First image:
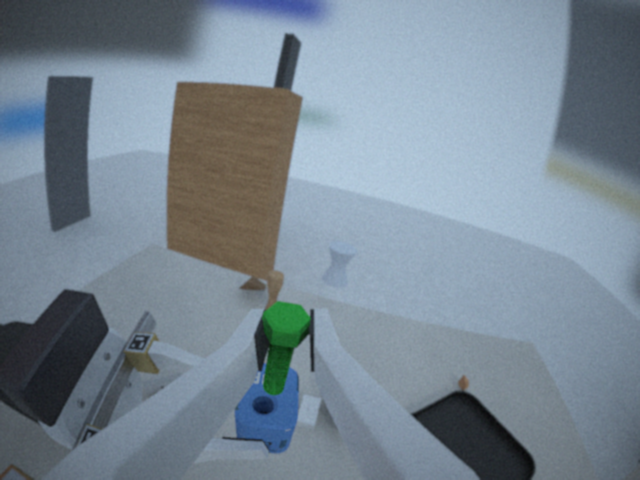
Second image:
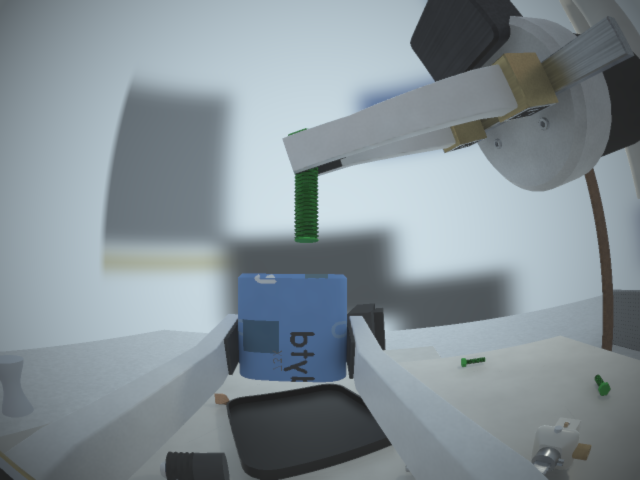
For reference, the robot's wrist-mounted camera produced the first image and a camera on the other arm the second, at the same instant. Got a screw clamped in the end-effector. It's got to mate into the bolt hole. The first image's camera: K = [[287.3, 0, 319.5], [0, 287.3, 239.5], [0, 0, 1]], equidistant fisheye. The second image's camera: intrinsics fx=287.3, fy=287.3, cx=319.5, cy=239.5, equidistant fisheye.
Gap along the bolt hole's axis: 11 mm
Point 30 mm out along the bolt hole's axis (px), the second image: (312, 179)
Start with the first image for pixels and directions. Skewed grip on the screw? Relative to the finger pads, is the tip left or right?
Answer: Left
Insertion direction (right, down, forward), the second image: [0.00, 0.99, -0.14]
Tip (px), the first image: (273, 387)
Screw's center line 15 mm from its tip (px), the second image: (306, 195)
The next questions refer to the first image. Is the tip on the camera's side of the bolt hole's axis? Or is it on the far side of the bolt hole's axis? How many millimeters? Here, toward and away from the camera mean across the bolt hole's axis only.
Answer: 2 mm to the far side
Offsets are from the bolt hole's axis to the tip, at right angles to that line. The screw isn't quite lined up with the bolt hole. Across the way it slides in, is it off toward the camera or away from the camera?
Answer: away
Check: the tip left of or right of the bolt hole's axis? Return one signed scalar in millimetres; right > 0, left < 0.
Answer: +3
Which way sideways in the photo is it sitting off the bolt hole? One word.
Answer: right
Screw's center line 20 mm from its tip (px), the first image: (280, 353)
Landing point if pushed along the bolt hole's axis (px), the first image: (271, 400)
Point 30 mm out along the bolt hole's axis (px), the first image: (268, 357)
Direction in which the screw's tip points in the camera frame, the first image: [-0.22, 0.87, 0.44]
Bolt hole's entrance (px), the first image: (263, 403)
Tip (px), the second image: (306, 241)
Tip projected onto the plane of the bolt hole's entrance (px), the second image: (306, 274)
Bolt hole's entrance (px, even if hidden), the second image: (311, 274)
